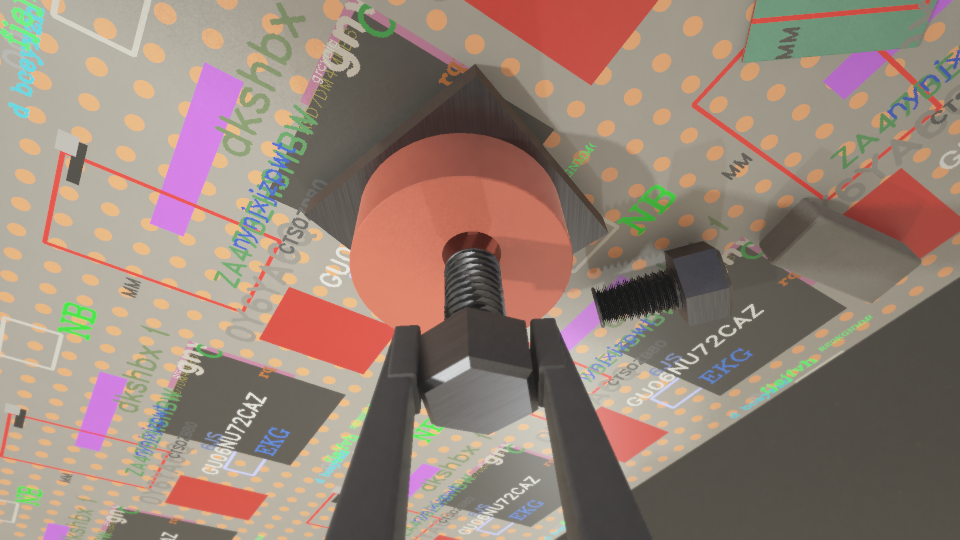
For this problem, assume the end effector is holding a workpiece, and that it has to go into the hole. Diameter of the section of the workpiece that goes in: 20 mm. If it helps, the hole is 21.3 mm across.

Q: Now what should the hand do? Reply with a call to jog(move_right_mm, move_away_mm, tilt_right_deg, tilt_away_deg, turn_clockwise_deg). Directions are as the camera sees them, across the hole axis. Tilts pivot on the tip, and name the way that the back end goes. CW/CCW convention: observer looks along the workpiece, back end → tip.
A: jog(0.0, 0.2, 0, 0, 0)
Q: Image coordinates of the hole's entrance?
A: (471, 254)
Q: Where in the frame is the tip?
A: (472, 267)
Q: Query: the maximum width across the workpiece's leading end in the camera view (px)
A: 52 px
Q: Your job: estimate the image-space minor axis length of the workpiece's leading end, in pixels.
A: 39 px
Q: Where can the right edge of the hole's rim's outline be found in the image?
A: (501, 253)
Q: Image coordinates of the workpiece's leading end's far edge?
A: (473, 286)
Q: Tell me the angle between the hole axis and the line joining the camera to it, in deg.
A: 40°
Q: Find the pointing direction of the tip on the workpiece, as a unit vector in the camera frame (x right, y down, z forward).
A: [-0.05, -0.65, 0.76]
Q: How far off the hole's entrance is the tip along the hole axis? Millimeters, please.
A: 7.3 mm
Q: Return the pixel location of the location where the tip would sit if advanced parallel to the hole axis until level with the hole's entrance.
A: (471, 254)
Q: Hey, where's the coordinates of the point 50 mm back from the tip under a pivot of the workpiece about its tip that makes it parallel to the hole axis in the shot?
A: (478, 384)
